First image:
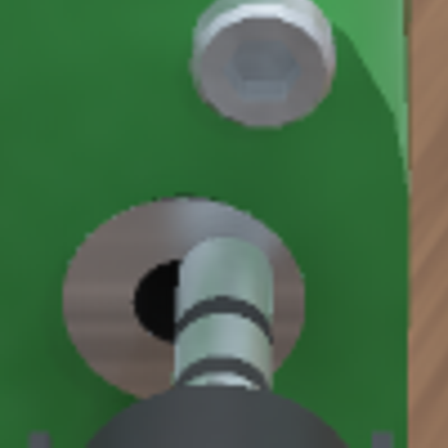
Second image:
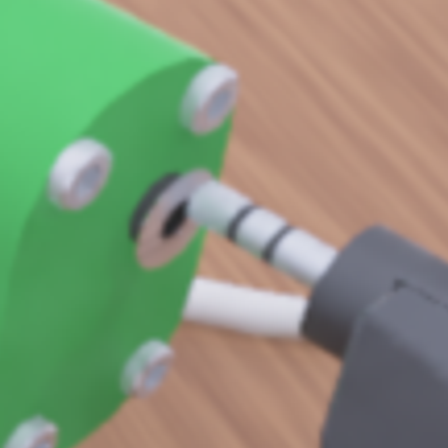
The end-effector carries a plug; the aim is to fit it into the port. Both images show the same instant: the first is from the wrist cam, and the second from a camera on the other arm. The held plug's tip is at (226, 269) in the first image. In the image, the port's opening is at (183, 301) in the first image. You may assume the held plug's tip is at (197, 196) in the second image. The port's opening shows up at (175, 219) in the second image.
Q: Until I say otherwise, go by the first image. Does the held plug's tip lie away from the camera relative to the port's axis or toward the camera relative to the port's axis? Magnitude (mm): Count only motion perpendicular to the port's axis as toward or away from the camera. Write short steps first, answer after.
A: The first image: tip at (226, 269), port at (183, 301)
The second image: tip at (197, 196), port at (175, 219)
Let g be the gap along the axis, d the offset away from the first image's camera, and s the offset to the right in the first image
s ≈ 1.5 mm
In the first image it looks -1.2 mm out along the axis: 0.57 g + 0.82 d - 0.01 s = -1.2
In the second image it looks 0.4 mm out along the axis: 0.91 g + 0.27 d + 0.32 s = 0.4
Solving: g = 0.4 mm, d = -1.7 mm
Answer: toward, 1.7 mm

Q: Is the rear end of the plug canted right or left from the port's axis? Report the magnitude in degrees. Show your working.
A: Tip at (226, 269)
10 mm back along its center line: (219, 437)
If it were straight, that would be at (219, 436)
The difference has a component of 0.0 px right
At about 28.51 px/mm, that's 0.0 / 28.51 = 0.0 mm
Its rear end leans asin(0.0 / 10) = 0° that way
Answer: 0°

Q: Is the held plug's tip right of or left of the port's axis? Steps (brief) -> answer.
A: Tip at (226, 269), port at (183, 301)
Gap along the axis ≈ 0.5 mm
Pushed straight in, it lands at (226, 261)
Its miss has a component of 40.5 px right
Scale that way ≈ 26.71 px/mm
Offset = 40.5 / 26.71 = 1.5 mm
Answer: right

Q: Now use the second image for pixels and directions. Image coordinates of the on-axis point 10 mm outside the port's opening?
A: (277, 280)

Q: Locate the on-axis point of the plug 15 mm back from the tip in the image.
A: (355, 289)

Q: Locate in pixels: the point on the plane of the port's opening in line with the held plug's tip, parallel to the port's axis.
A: (192, 194)

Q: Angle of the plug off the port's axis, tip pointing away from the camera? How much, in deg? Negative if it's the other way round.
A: 0
